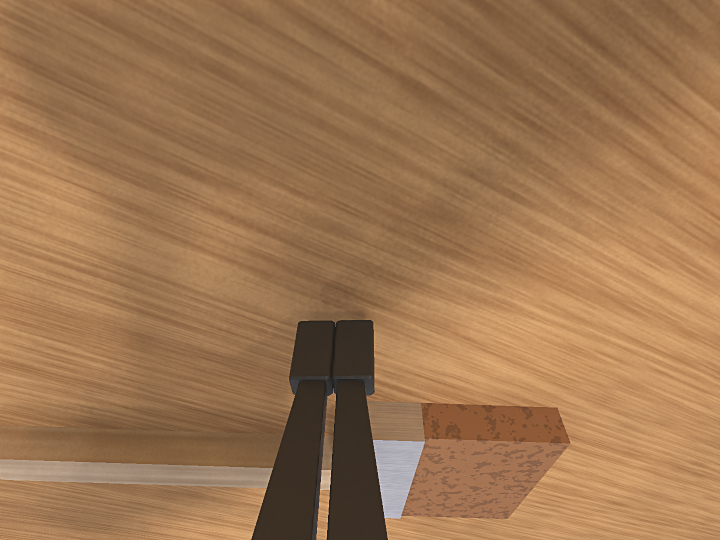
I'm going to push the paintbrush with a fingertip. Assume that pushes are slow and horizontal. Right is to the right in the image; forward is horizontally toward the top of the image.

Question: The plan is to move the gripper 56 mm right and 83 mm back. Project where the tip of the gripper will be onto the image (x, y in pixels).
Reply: (490, 470)

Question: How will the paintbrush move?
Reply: It slides, and turns clockwise by about 20° (seen from above).
